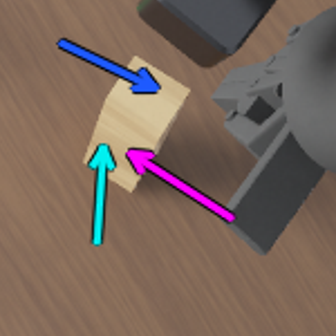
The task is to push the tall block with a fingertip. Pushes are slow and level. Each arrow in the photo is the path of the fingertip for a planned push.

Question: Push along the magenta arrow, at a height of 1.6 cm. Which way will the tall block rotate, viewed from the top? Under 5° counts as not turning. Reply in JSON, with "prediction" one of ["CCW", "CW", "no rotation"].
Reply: {"prediction": "no rotation"}
